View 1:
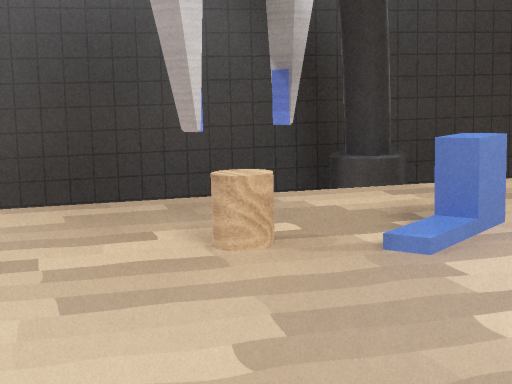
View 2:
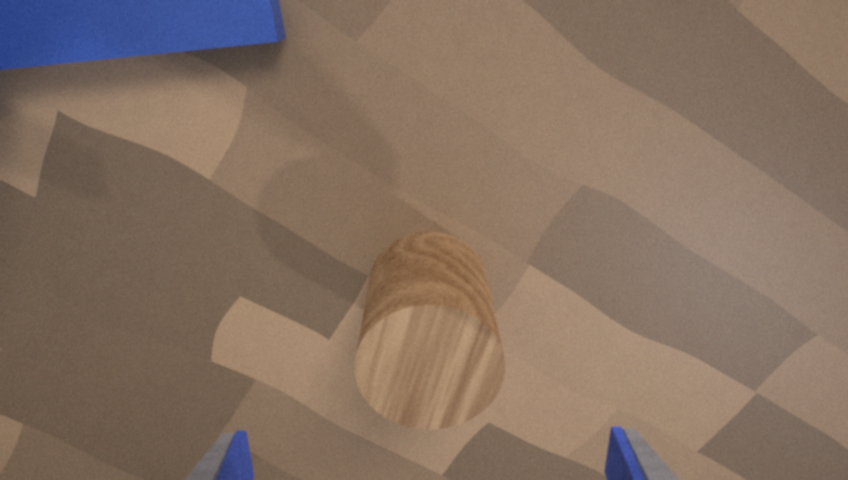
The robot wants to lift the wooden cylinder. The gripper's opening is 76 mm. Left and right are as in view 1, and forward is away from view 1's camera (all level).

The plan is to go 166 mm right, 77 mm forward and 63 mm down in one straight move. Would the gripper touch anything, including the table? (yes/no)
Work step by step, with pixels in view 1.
Path of the gripper's tip: [240, 128] to [473, 204]
Height above the table: 73 mm to 9 mm
After 173 mm, a finger hits the stepped block at [435, 152].
Answer: yes
